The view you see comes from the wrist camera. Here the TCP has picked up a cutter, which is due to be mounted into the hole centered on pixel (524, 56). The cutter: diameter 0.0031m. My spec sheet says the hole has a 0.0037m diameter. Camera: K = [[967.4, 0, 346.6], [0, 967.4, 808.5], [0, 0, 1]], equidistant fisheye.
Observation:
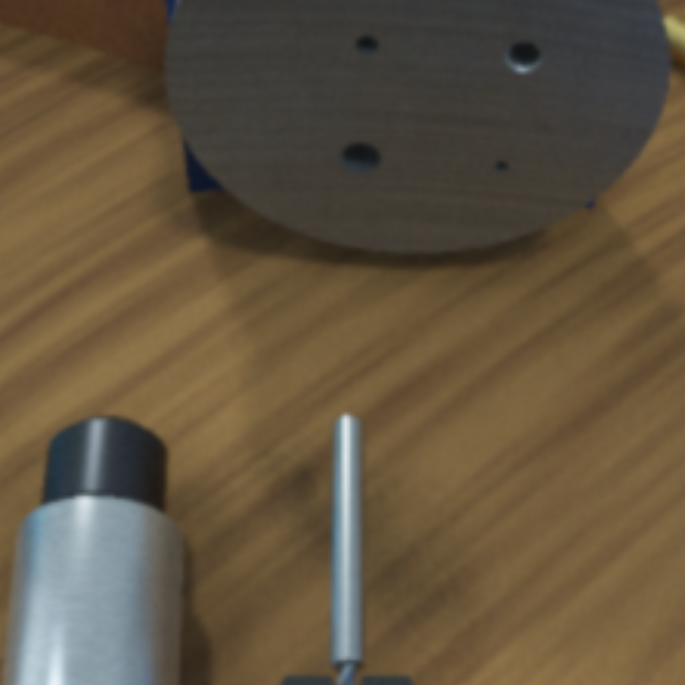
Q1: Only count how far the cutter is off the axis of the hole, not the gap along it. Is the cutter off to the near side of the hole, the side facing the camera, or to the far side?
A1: far
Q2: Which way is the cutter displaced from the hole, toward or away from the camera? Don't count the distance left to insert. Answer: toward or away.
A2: away
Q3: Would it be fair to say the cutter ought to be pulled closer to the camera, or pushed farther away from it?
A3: pulled
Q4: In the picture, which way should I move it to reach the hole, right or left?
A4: right
